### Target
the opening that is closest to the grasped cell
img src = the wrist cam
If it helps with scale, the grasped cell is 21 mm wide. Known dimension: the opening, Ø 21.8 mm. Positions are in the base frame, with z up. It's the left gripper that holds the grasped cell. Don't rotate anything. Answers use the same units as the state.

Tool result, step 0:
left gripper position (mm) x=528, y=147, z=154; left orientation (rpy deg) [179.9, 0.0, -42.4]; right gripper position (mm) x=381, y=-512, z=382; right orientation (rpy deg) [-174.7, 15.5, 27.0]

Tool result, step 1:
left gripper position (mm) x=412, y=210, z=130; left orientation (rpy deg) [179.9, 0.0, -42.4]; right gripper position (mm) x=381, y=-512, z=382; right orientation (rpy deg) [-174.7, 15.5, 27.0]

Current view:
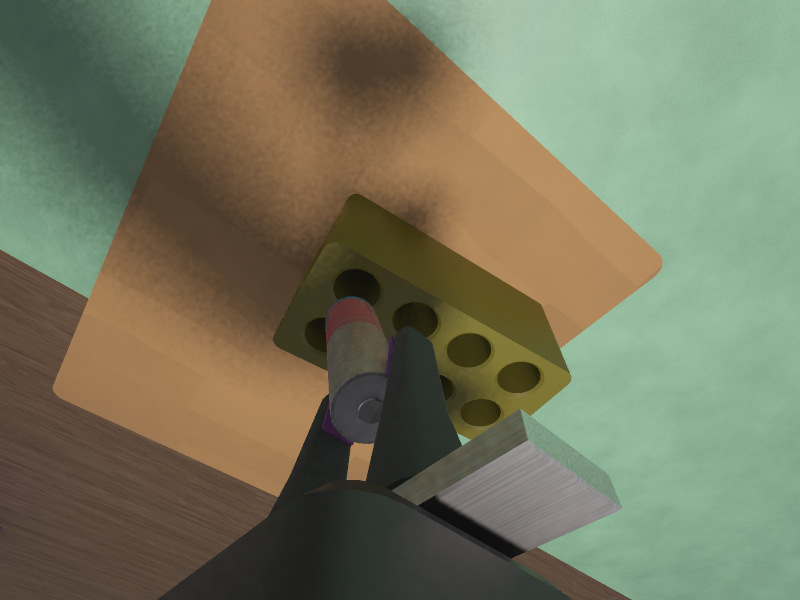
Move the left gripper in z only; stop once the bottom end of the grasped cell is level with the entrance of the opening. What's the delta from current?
x=0, y=0, z=-20
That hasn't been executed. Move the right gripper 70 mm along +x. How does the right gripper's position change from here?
x=70, y=0, z=0
